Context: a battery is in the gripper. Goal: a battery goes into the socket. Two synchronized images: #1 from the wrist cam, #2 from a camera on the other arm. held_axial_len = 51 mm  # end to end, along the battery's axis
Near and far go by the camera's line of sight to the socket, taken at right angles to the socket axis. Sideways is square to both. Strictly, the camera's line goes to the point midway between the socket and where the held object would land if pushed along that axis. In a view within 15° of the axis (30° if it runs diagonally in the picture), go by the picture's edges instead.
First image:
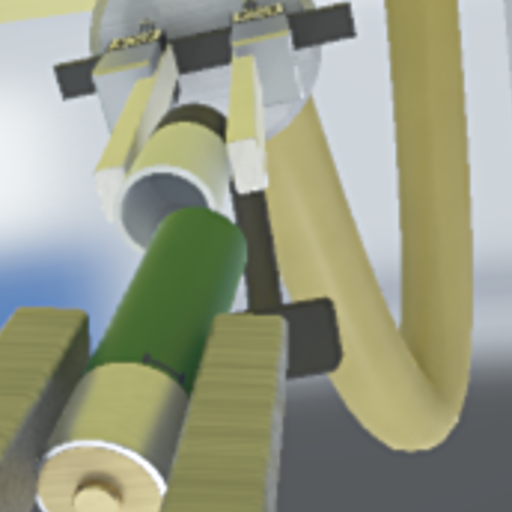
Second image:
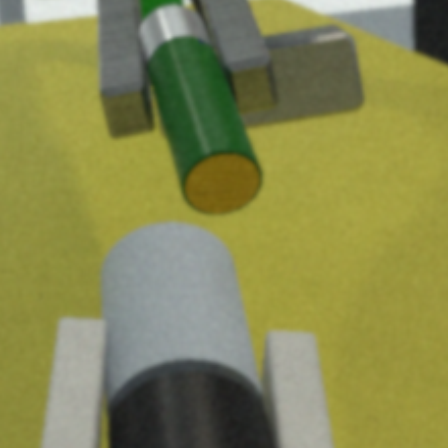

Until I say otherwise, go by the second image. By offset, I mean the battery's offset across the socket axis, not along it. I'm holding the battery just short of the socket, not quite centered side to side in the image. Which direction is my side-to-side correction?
Leftward.

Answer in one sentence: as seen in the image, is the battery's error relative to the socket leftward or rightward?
Its error is rightward.

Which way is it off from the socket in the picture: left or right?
Right

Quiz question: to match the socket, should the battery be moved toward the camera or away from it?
Toward it

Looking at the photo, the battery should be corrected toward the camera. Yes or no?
Yes

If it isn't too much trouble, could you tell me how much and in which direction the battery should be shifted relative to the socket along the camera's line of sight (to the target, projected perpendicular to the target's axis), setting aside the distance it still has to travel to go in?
7.4 mm toward the camera

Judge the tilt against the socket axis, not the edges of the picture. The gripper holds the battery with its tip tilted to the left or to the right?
The tip is tilted to the right.

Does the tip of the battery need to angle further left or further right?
Further left

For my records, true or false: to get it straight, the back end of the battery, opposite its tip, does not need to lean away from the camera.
False

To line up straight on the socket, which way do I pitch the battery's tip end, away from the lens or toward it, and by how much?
Toward the lens, 5°

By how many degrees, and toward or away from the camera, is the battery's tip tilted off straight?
5 degrees, away from the camera.
